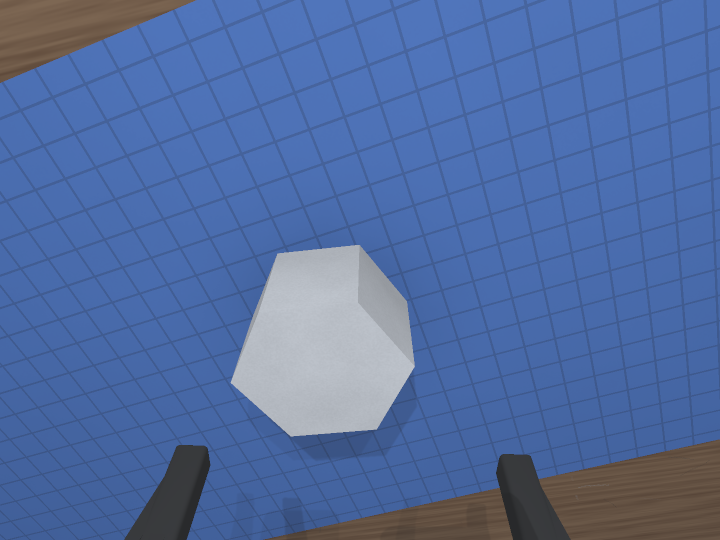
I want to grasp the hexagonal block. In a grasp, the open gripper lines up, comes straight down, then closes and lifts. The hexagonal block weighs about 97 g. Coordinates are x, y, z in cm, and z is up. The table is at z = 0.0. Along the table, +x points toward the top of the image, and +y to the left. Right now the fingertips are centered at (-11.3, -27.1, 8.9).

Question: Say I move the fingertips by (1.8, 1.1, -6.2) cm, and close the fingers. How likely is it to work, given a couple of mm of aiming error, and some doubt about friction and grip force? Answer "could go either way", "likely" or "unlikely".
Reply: unlikely

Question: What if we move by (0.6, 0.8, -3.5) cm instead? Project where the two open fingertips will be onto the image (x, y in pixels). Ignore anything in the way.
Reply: (209, 350) and (447, 356)

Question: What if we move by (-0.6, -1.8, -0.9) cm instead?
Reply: (289, 443) and (554, 451)
